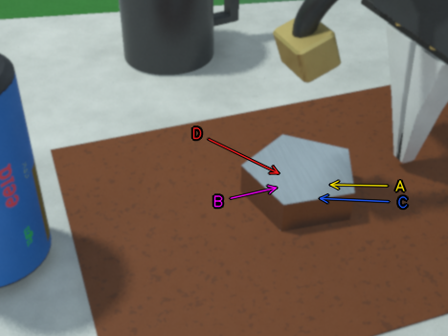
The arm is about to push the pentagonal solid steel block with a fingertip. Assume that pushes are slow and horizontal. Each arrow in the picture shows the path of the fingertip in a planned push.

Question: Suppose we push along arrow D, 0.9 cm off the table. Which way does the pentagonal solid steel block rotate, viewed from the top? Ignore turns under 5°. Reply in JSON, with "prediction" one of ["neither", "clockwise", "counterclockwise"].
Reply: {"prediction": "neither"}

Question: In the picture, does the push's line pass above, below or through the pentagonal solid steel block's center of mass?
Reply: Through it

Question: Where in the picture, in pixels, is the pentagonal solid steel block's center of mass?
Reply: (300, 181)

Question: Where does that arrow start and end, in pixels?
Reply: From (208, 139) to (278, 173)
